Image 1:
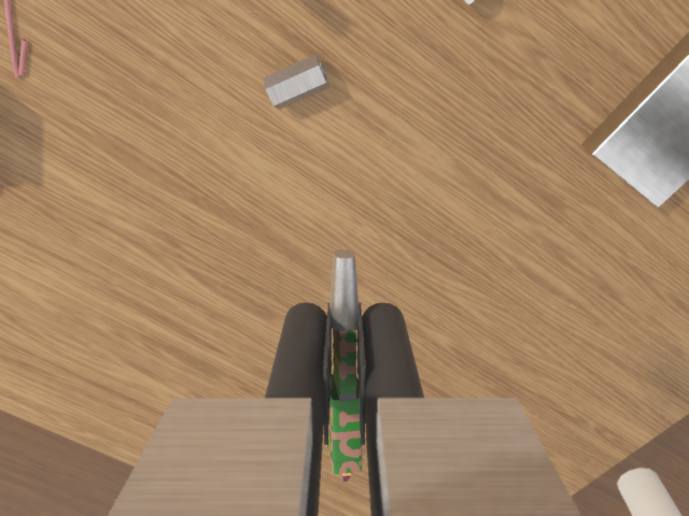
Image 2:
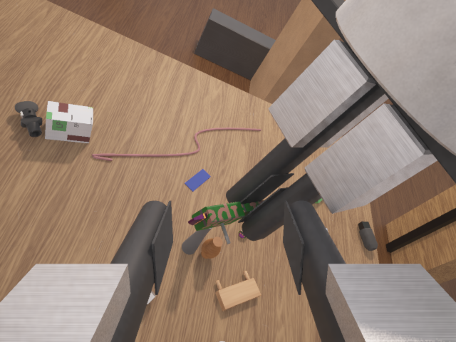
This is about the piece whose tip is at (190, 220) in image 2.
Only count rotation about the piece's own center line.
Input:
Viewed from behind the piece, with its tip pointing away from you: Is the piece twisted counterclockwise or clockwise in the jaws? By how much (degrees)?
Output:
Counterclockwise, 8°
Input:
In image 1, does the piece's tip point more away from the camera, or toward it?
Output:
Away
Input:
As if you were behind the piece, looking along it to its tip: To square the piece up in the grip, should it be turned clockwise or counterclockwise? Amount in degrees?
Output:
Clockwise, 8°
